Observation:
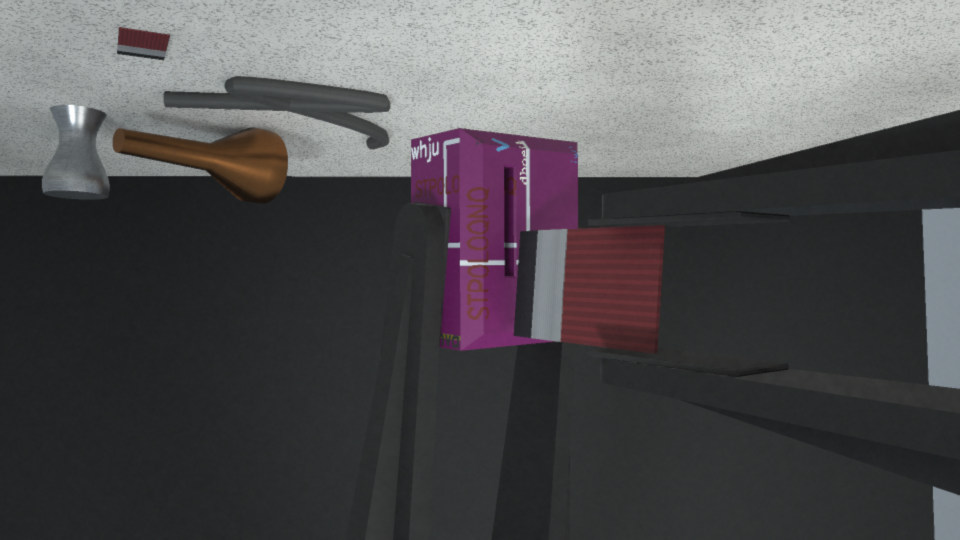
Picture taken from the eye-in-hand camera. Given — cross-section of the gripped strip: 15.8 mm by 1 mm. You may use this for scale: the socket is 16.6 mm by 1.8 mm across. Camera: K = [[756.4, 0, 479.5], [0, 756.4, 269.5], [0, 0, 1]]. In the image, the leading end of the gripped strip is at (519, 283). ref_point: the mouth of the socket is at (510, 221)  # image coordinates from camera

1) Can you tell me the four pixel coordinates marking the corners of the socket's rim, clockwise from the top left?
(505, 166), (514, 167), (515, 275), (505, 276)
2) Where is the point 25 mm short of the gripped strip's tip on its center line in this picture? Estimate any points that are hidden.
(649, 288)
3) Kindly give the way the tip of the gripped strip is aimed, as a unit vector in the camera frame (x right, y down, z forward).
[-0.60, -0.01, 0.80]
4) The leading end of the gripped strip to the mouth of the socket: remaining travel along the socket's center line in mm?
1.8 mm
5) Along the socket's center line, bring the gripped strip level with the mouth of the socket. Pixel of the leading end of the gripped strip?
(511, 283)
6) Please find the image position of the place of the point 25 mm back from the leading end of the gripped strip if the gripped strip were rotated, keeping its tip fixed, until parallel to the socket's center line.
(649, 288)
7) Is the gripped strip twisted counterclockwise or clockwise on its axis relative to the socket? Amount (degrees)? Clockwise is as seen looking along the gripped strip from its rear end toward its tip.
clockwise, 5 degrees
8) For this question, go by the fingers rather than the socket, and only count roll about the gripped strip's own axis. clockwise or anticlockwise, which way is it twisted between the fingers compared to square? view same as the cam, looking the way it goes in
clockwise
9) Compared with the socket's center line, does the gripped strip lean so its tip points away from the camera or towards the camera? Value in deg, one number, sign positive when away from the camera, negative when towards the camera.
0
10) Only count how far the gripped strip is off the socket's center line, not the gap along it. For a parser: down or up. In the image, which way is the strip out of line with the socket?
down
